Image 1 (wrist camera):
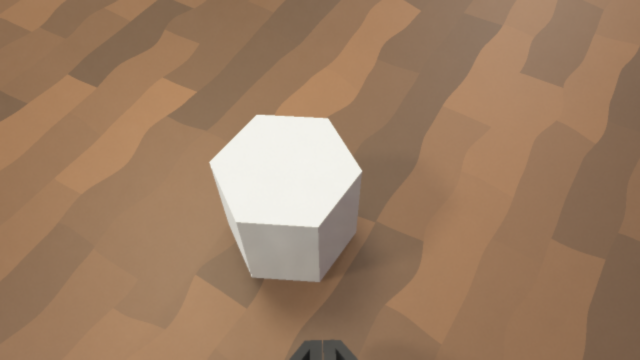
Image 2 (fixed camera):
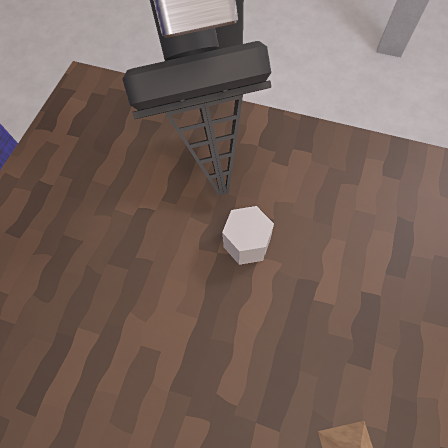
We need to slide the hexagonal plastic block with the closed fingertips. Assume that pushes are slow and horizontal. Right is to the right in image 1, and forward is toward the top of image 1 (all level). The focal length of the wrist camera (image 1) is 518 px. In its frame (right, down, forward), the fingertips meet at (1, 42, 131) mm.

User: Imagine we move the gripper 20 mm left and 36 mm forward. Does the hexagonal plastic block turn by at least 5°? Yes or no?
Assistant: Yes

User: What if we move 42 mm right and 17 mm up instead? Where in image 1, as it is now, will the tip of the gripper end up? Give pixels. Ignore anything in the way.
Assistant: (507, 324)

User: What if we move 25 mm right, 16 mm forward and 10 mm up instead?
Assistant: (421, 272)
